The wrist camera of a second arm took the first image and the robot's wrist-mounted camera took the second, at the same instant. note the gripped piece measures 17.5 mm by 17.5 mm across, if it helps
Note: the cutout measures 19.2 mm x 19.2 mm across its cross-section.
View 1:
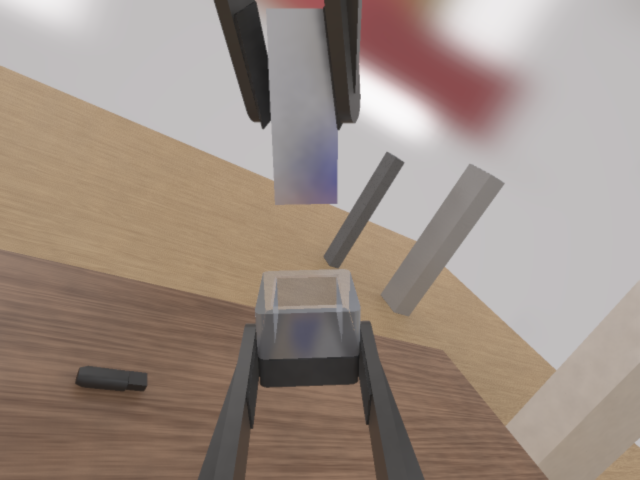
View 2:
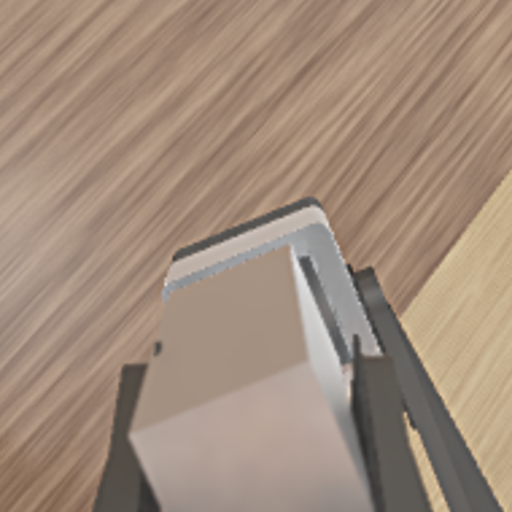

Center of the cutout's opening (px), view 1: (307,288)
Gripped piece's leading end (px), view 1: (305,197)
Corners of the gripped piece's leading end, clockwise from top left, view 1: (278,191), (332,190), (337,203), (274,204)
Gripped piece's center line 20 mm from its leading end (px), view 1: (304,128)
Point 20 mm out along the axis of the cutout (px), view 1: (306,224)
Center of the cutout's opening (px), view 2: (276,333)
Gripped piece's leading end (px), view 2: (254,326)
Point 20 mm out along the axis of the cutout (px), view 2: (279,376)
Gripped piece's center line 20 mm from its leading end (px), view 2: (255,376)
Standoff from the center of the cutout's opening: 25.7 mm
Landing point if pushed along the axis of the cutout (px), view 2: (253,278)
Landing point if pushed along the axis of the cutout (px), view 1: (307,275)

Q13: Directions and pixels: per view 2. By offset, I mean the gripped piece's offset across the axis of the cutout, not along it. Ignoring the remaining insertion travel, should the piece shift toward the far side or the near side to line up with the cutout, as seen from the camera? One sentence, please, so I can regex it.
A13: It should shift toward the far side.

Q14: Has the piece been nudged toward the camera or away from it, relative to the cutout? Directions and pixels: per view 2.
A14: Toward it

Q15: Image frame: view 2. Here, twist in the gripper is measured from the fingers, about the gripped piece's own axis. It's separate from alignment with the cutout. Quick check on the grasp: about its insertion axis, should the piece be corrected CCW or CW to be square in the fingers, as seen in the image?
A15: CW
